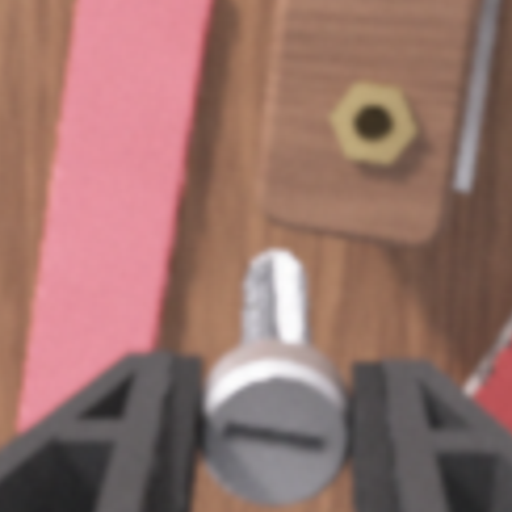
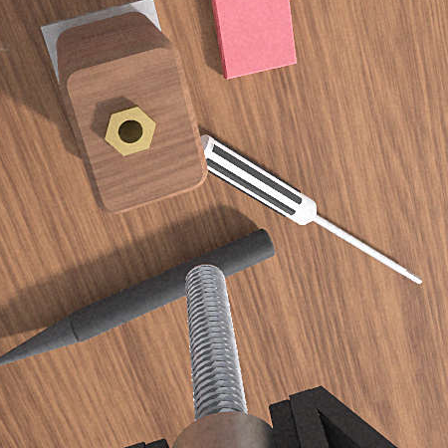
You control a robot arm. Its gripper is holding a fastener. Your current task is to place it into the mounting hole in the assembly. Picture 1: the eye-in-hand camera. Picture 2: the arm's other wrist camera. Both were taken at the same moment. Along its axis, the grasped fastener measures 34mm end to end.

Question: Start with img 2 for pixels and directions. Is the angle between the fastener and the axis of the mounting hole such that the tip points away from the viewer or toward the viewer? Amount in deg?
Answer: 1 degree toward
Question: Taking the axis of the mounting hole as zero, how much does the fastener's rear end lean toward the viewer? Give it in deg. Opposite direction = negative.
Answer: -1
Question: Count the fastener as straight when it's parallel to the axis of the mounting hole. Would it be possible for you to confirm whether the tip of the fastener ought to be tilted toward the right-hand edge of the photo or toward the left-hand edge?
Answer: It ought to be tilted toward the left-hand edge.
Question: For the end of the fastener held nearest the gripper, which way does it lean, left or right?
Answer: left
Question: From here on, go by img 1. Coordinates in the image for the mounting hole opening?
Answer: (373, 123)
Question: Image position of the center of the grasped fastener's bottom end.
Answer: (276, 280)
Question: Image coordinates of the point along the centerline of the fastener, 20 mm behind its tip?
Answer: (276, 362)
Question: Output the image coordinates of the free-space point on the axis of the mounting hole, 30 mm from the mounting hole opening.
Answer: (348, 177)
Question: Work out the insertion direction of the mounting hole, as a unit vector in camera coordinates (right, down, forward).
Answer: [0.17, -0.21, 0.96]
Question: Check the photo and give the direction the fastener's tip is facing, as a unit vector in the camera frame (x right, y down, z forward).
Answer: [-0.01, -0.21, 0.98]
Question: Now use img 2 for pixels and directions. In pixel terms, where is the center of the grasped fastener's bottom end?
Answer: (204, 279)
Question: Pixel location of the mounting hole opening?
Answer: (130, 131)
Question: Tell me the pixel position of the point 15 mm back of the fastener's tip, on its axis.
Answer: (214, 355)
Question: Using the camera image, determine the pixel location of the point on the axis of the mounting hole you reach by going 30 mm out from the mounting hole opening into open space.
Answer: (149, 179)
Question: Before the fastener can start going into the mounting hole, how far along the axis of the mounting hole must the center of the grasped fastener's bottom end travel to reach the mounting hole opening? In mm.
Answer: 69 mm
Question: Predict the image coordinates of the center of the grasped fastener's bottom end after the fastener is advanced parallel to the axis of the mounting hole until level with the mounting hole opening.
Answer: (139, 128)
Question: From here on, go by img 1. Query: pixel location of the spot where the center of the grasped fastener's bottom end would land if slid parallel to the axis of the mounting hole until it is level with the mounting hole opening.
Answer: (357, 122)
